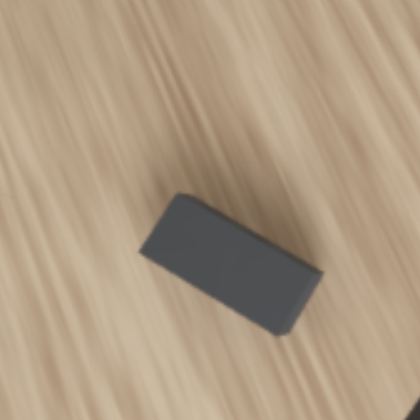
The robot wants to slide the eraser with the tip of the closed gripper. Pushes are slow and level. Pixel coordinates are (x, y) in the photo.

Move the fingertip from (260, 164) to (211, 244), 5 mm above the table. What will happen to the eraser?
It slides, and turns counterclockwise by about 30° (seen from above).
